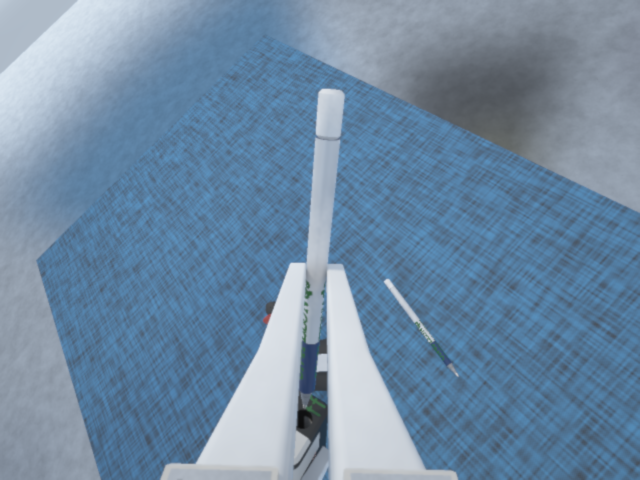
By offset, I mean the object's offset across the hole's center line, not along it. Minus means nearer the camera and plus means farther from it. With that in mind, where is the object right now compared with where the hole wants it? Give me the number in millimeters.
+3 mm

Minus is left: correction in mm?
-1 mm

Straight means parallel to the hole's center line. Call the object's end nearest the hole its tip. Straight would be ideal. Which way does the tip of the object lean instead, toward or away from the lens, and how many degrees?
Toward the lens, 7°

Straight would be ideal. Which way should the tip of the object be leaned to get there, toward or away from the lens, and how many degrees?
Away from the lens, 7°

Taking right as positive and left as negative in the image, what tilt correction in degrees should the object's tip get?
3°

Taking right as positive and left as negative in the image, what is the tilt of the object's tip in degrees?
-3°

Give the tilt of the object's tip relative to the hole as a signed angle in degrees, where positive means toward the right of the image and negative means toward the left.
-3°
